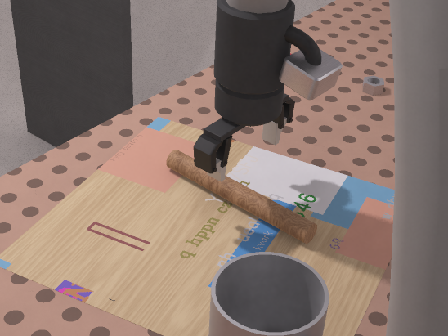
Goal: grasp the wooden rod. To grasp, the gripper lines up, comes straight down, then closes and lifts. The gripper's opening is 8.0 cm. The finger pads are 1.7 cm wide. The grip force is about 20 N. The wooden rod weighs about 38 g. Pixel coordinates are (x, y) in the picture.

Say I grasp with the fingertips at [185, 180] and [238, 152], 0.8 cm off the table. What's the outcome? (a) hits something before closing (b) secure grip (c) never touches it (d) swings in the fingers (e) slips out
b
